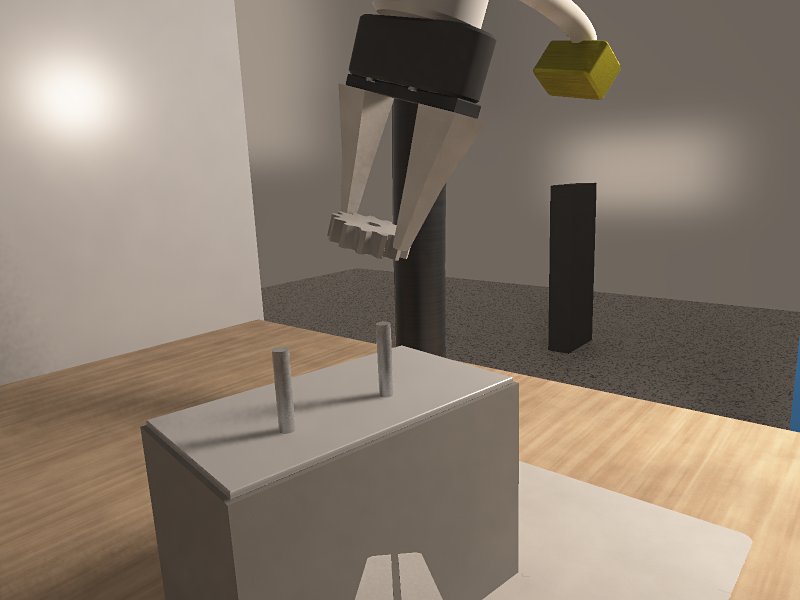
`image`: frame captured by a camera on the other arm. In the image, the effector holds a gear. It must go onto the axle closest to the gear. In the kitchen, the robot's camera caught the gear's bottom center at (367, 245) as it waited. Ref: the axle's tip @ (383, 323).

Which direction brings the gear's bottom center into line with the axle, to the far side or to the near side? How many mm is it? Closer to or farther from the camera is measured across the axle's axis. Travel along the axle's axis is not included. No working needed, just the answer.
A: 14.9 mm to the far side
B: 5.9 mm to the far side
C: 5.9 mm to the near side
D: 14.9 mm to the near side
C
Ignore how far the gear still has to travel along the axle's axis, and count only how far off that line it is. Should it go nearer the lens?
Yes
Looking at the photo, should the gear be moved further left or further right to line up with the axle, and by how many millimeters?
Further right, 5.8 mm
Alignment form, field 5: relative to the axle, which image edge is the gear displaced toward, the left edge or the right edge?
Left edge
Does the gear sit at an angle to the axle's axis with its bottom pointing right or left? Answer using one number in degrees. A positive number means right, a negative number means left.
-17
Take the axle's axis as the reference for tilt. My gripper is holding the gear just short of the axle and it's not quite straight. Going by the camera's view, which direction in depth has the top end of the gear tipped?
Toward the camera
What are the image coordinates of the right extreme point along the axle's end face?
(390, 323)
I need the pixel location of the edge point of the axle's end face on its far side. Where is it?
(382, 321)
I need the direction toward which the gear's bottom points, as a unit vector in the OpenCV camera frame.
[-0.25, 0.92, 0.30]
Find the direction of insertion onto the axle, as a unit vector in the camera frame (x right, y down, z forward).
[0.04, 0.98, 0.21]
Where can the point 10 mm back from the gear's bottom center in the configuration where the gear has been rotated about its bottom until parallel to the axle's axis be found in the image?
(366, 226)
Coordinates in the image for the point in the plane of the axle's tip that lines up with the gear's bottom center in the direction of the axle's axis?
(371, 321)
